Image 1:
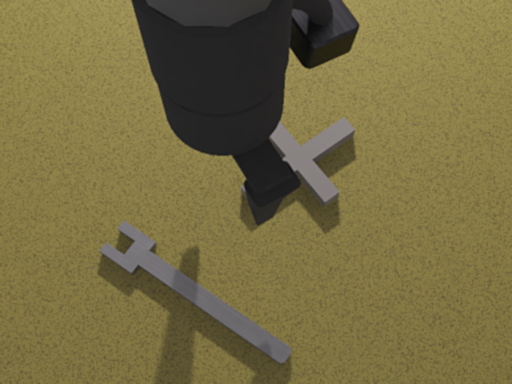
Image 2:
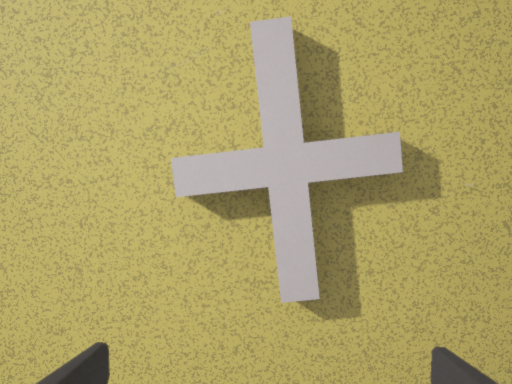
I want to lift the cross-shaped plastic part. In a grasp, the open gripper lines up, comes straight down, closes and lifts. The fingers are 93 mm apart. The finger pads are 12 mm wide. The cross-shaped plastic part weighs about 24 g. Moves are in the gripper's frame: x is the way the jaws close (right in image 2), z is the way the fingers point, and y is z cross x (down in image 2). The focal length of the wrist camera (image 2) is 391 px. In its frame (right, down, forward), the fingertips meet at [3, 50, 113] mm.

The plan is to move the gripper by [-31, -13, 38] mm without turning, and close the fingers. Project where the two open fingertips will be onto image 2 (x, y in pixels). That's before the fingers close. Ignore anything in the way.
[68, 276] and [307, 278]

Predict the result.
A finger hits the cross-shaped plastic part on the way in.
